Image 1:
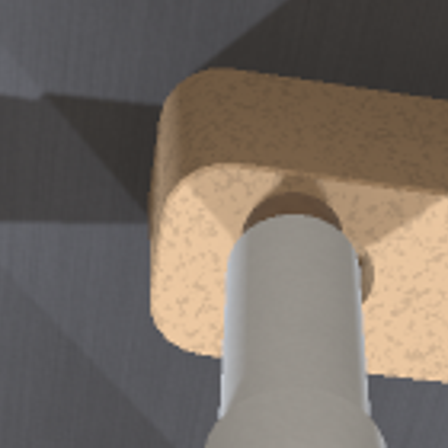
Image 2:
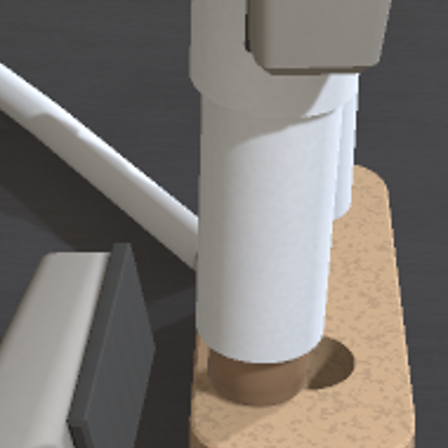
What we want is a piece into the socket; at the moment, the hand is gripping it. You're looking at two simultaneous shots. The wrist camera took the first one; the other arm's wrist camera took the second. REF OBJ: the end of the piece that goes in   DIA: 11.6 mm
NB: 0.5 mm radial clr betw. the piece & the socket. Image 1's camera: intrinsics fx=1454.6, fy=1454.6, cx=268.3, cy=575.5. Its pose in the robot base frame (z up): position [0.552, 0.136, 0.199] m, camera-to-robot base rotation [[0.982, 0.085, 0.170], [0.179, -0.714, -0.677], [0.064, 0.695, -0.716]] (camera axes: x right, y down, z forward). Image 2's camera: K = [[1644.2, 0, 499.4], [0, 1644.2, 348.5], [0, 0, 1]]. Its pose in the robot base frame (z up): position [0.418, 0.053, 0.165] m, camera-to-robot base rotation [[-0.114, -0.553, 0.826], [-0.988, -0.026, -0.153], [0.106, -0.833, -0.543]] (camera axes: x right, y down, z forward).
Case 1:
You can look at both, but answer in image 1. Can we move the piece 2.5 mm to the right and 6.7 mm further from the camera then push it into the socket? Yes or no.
No. Tilt the piece's rear end 4° to the right, pivoting on its tip. Then make that move, and push it straight in.
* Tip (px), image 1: [292, 235]
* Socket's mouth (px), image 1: [321, 278]
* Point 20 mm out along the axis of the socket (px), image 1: [337, 381]
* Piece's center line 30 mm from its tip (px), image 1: [294, 397]
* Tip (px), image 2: [257, 377]
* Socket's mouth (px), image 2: [303, 360]
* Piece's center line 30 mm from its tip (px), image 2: [269, 157]
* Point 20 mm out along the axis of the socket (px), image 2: [310, 215]
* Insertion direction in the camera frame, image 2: [-0.11, 0.83, 0.54]
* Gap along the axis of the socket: 0.5 mm
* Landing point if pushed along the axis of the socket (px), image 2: [257, 381]
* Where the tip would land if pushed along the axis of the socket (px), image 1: [292, 233]
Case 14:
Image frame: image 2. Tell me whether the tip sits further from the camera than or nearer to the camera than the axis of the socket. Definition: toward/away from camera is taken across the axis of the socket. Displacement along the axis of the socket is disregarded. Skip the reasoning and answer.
Nearer
